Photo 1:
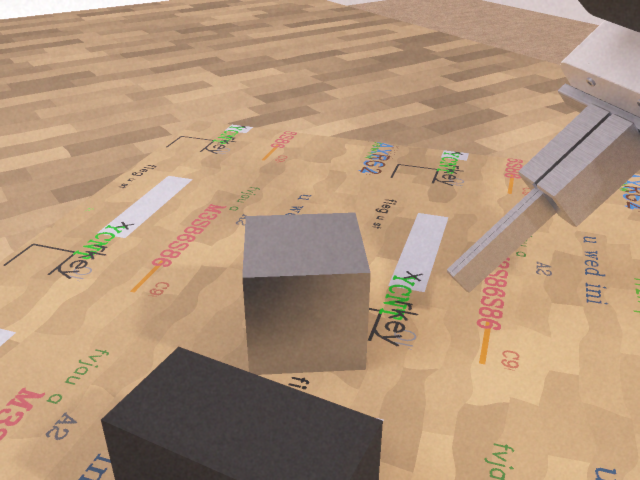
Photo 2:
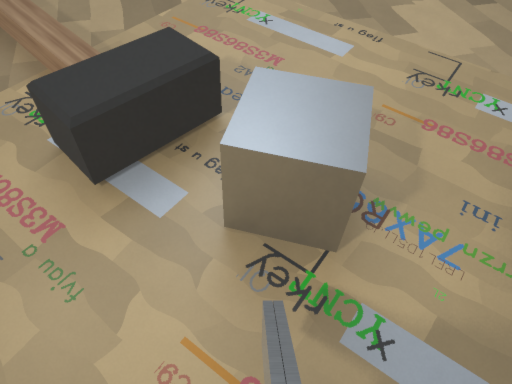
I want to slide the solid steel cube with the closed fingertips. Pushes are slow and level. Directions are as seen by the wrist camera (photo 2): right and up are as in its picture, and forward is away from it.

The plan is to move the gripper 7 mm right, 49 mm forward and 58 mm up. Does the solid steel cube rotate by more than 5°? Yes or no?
Yes

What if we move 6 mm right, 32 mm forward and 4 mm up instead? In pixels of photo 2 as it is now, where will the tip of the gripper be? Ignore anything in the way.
[284, 285]

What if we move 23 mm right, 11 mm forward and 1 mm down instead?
[333, 315]

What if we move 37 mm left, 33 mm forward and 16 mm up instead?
[182, 257]

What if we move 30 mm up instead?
[271, 234]

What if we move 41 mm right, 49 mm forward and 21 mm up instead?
[354, 240]
